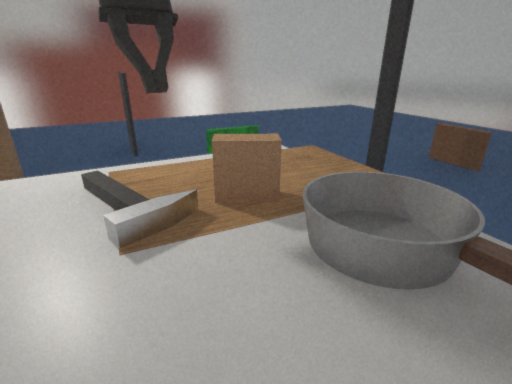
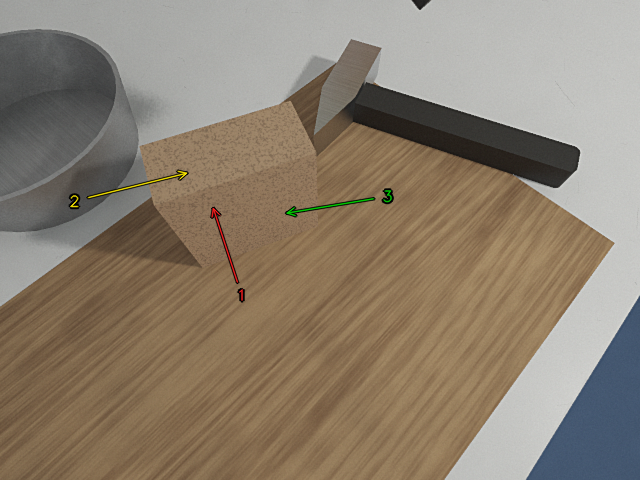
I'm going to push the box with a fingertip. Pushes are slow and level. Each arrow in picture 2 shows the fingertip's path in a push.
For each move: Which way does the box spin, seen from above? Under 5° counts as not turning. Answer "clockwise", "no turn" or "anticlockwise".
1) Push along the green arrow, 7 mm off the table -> no turn
